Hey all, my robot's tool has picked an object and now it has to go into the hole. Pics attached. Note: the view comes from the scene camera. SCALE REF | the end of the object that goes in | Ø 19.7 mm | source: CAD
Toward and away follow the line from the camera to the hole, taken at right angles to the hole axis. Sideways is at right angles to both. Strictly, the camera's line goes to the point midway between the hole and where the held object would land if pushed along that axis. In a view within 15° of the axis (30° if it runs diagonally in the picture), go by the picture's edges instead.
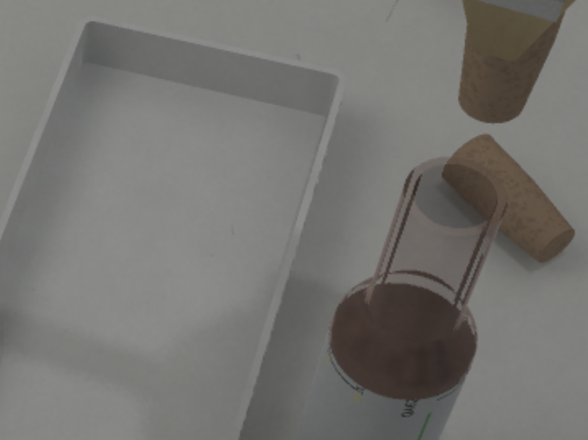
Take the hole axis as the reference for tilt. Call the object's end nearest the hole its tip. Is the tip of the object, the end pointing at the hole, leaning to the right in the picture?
Yes

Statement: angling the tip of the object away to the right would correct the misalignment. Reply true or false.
false

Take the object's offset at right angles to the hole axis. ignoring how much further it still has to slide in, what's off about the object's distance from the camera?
it's too far
